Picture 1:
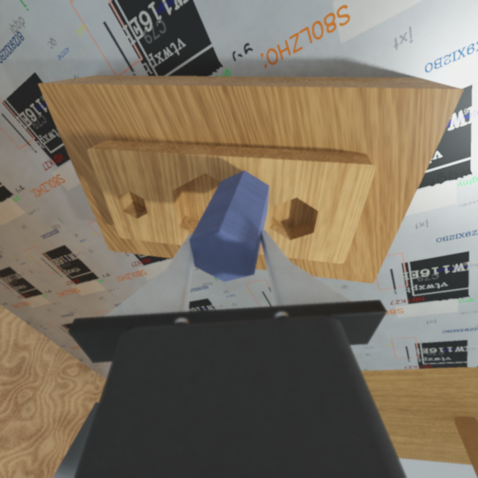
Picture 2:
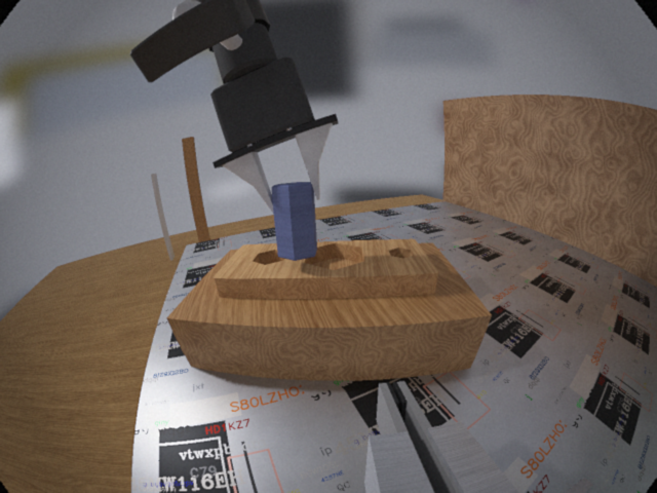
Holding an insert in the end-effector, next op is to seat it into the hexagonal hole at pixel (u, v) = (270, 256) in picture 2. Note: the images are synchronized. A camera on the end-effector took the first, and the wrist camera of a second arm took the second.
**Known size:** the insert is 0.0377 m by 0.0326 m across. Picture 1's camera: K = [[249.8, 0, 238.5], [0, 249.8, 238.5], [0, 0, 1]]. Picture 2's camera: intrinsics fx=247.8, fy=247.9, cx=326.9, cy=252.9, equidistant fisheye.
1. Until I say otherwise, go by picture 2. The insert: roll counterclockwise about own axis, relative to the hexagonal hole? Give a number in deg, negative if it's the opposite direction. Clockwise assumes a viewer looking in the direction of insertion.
0
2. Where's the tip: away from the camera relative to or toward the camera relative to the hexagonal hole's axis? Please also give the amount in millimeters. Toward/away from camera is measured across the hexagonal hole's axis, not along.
Toward, 33.7 mm
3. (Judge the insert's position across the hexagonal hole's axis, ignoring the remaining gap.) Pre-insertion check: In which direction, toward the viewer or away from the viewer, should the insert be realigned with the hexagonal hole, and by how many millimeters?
Away from the viewer, 33.7 mm
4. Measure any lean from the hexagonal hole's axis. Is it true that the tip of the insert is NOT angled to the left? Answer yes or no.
no
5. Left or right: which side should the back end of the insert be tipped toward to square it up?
Left
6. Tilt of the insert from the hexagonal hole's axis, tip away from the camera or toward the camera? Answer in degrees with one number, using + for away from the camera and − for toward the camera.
-3
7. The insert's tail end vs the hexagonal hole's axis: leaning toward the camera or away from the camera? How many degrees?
Away, 3°
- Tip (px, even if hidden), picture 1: (244, 195)
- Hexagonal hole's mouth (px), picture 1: (293, 220)
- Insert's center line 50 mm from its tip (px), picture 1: (227, 243)
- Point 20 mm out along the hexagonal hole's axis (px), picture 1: (292, 235)
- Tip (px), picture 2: (298, 253)
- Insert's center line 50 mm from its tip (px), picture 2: (294, 198)
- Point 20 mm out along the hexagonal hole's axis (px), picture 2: (267, 238)
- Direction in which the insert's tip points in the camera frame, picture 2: [0.04, 0.94, 0.35]
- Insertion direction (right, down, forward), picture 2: [0.06, 0.92, 0.40]
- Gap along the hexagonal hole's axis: 13.2 mm
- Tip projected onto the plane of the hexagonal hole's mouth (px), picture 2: (299, 266)
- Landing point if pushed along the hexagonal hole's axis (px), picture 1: (247, 186)
